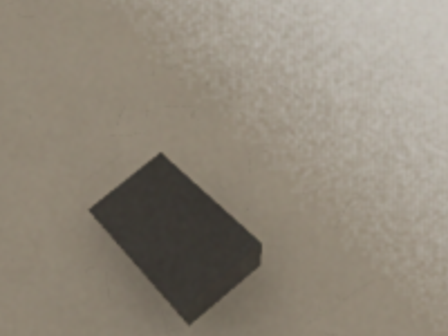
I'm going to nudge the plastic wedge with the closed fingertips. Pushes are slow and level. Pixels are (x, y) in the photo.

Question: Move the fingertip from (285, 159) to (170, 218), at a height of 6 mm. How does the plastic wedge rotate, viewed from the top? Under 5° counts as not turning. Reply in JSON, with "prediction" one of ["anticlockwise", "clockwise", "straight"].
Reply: {"prediction": "anticlockwise"}

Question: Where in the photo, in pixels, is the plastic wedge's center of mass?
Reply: (185, 246)

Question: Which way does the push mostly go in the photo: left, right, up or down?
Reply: left
